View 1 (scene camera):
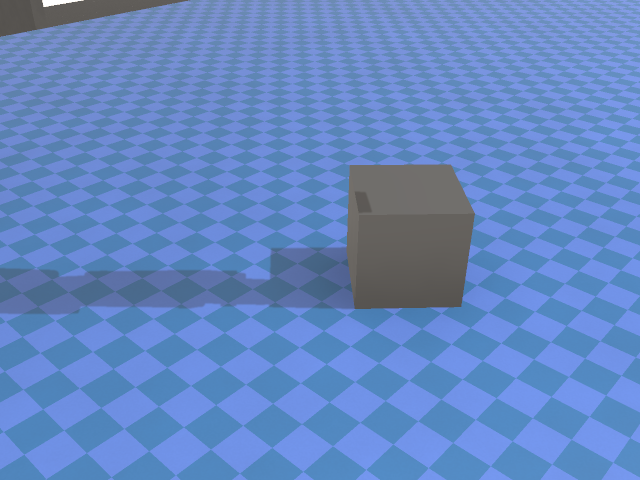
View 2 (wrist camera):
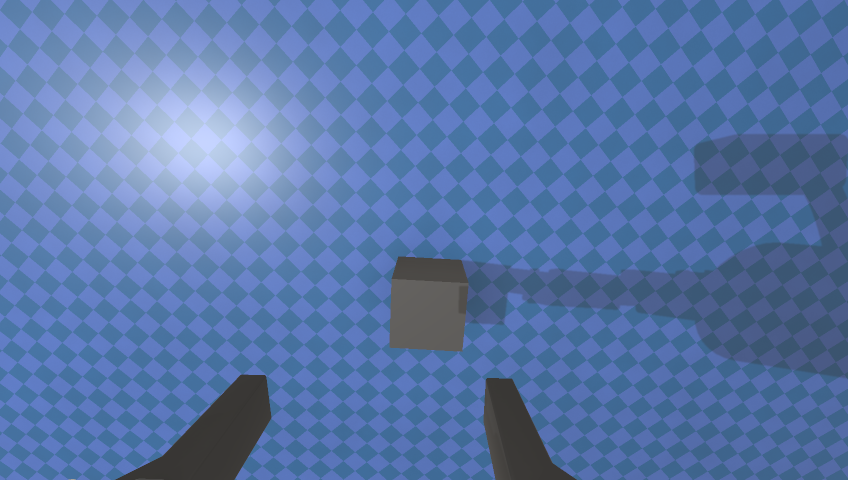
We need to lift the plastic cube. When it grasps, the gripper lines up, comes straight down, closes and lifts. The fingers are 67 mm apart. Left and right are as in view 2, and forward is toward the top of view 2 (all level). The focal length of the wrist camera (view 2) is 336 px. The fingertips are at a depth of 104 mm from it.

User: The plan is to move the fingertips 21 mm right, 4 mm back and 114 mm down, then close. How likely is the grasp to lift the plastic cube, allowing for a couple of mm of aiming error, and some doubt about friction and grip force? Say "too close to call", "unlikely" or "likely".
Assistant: likely

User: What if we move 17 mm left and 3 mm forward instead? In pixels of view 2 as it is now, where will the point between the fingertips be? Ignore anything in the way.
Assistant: (322, 391)

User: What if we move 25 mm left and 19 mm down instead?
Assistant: (315, 362)

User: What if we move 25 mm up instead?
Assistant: (360, 474)

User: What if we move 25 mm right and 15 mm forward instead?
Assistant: (458, 357)
